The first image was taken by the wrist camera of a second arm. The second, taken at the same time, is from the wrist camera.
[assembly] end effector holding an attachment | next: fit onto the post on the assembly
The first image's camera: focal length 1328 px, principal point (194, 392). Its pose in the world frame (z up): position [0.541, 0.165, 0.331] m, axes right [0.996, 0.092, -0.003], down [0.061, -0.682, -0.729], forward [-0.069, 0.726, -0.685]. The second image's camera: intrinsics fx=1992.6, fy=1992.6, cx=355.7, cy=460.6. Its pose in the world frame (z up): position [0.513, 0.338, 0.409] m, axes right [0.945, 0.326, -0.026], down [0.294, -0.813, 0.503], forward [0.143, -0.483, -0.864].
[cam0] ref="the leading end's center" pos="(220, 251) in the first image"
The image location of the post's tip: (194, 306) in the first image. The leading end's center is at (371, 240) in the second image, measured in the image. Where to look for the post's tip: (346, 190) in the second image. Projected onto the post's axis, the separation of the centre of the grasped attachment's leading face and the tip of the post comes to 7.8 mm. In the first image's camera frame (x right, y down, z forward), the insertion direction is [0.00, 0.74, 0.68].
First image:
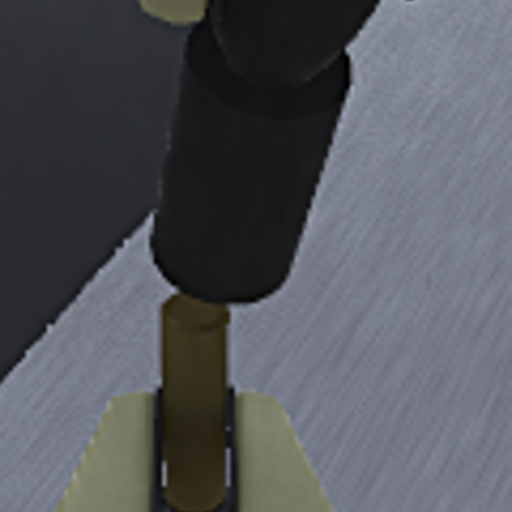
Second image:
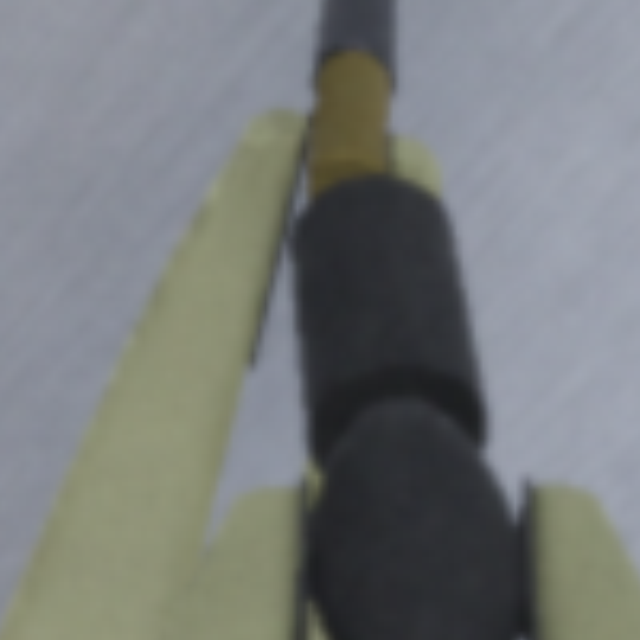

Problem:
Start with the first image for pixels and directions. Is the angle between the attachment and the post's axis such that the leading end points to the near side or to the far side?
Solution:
Far side
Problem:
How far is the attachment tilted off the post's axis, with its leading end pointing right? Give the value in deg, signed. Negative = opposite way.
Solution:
-8.9
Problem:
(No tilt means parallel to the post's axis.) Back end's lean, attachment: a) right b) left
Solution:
a
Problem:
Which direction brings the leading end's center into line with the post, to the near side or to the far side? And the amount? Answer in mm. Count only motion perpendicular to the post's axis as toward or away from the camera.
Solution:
Far side, 1 mm
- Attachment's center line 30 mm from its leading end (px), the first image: (282, 10)
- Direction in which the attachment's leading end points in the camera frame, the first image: [-0.15, 0.57, 0.81]
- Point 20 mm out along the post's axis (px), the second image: (339, 283)
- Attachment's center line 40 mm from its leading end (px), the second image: (417, 578)
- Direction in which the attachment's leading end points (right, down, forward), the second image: [-0.08, -0.69, 0.72]
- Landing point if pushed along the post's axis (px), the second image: (372, 206)
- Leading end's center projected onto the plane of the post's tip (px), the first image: (220, 311)
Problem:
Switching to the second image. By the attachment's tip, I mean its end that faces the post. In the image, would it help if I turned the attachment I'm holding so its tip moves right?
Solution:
Yes
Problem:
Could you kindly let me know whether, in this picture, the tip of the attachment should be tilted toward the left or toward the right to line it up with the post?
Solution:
The tip should be tilted toward the right.
